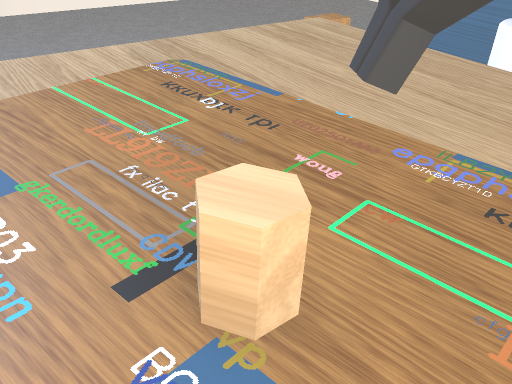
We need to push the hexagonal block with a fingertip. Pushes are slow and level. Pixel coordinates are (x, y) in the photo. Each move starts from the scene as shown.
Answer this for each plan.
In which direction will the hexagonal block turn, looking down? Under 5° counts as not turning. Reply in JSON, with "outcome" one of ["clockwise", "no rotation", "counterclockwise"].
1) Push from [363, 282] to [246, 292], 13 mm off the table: {"outcome": "clockwise"}
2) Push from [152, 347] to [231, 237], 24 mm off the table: {"outcome": "clockwise"}
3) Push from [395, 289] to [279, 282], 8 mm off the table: {"outcome": "no rotation"}
